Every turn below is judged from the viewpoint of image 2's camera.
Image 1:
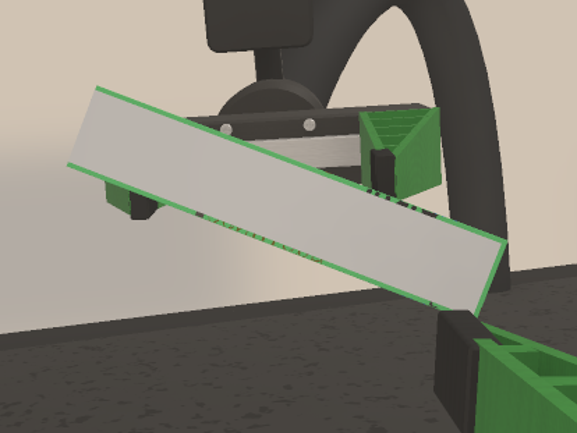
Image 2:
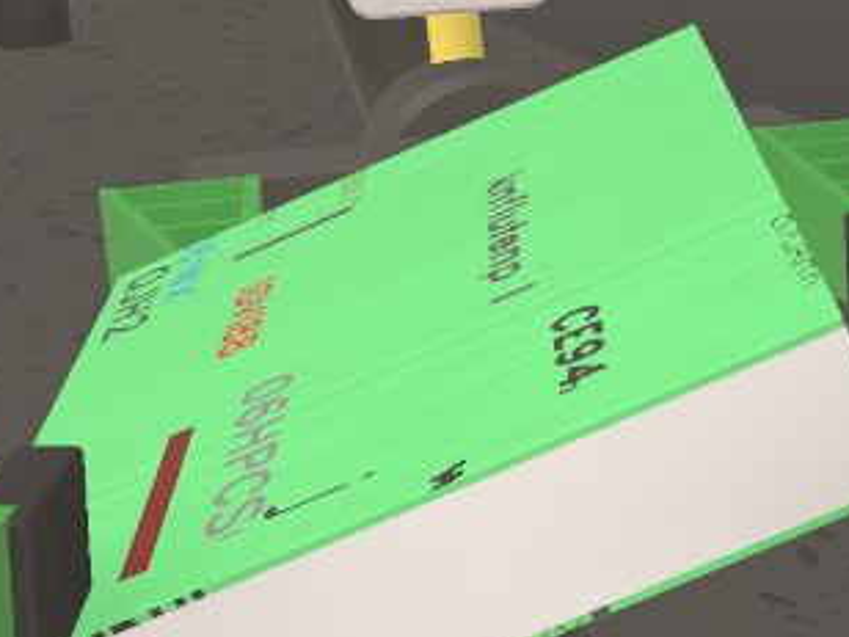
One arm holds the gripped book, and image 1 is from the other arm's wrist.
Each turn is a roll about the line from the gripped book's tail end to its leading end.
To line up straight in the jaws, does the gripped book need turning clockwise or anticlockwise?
Clockwise
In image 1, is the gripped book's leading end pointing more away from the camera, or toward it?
Toward
